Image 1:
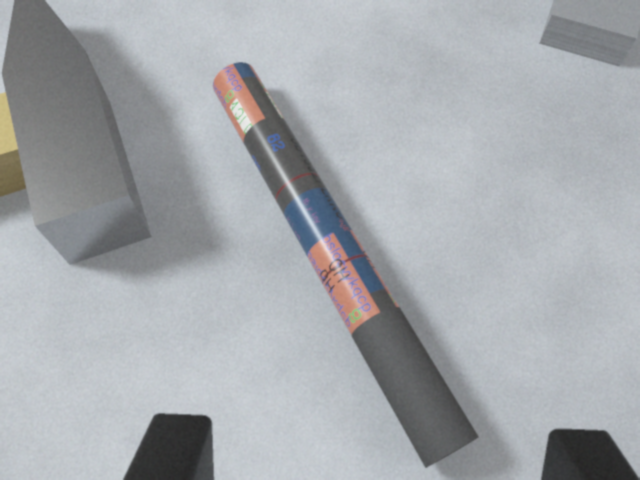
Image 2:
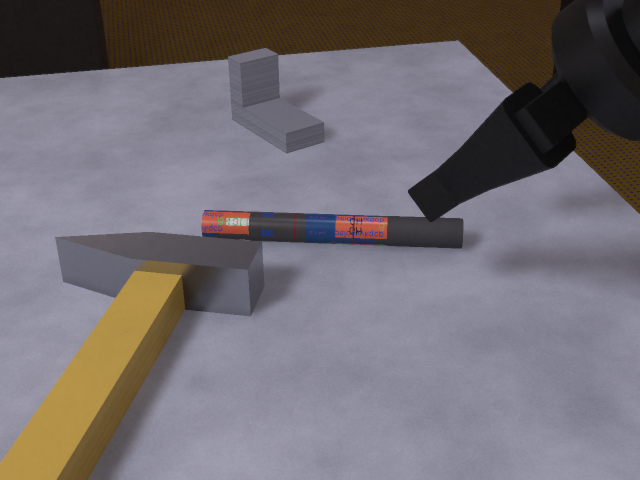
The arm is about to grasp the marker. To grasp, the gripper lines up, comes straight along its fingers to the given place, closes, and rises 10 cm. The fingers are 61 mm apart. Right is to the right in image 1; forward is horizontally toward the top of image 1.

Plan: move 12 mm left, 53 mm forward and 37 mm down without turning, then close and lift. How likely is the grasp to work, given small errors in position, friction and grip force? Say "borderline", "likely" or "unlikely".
borderline

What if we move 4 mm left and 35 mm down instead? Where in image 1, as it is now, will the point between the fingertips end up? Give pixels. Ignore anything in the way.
[350, 479]

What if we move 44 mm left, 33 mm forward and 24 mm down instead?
[182, 332]

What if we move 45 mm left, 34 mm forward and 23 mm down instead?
[180, 325]
